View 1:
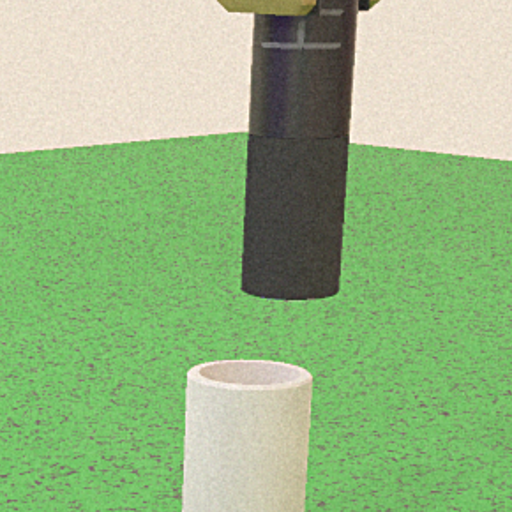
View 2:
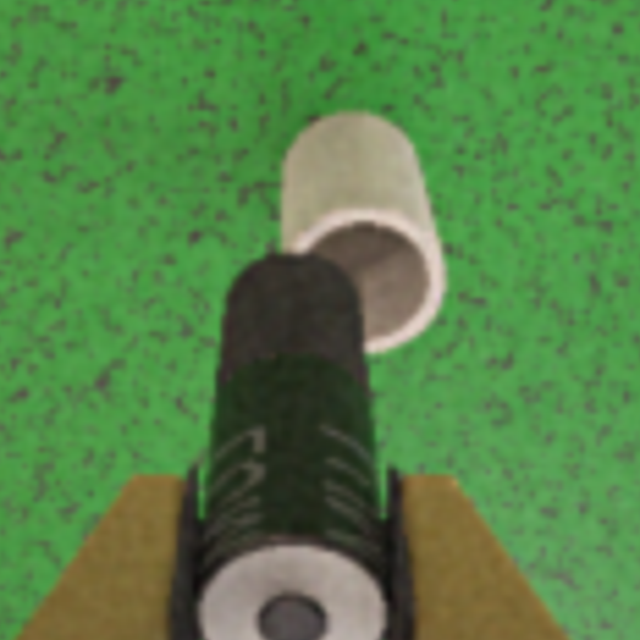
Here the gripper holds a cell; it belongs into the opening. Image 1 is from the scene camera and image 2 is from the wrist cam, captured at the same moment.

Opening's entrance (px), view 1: (249, 372)
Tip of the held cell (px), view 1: (289, 292)
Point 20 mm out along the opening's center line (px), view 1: (256, 234)
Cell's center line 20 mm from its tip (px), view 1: (297, 151)
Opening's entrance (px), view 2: (363, 282)
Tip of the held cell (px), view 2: (292, 311)
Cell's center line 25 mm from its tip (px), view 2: (292, 437)
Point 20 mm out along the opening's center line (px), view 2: (373, 368)
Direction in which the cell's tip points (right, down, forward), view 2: [0.00, -0.22, 0.98]
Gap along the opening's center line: 1.1 cm
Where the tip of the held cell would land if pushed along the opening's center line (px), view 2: (292, 268)
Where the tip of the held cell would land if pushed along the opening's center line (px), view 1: (285, 364)

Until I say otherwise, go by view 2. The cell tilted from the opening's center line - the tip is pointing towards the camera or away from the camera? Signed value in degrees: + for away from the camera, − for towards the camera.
0.0

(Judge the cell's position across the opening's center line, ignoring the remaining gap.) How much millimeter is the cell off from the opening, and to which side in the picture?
8 mm to the left

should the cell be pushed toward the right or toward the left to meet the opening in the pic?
toward the right

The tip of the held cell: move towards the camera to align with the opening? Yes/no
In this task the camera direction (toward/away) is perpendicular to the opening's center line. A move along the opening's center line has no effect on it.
No

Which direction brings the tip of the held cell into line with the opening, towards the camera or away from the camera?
Away
